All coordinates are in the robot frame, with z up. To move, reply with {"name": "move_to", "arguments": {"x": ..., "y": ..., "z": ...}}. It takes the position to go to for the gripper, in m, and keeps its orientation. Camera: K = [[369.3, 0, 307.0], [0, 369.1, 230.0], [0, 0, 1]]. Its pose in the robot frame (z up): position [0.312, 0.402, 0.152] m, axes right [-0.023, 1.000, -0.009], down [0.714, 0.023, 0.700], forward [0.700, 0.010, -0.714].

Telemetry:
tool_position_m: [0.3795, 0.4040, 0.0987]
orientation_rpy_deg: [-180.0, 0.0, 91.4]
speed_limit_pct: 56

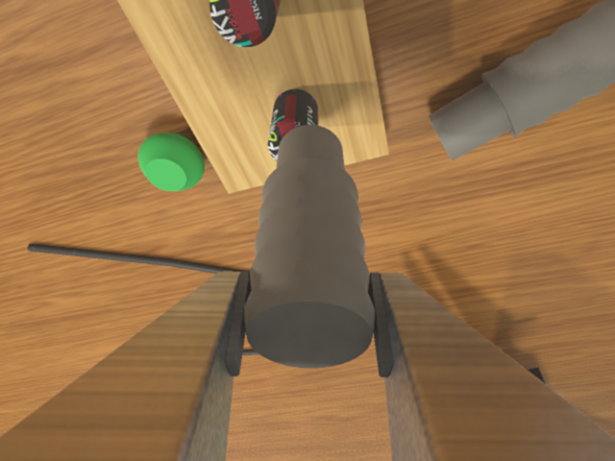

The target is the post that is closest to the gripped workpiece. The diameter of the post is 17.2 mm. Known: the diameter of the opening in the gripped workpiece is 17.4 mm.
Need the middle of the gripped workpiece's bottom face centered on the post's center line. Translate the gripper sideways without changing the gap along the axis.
{"name": "move_to", "arguments": {"x": 0.3786, "y": 0.3983, "z": 0.0987}}
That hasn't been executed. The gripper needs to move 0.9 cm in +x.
{"name": "move_to", "arguments": {"x": 0.3885, "y": 0.4040, "z": 0.0987}}
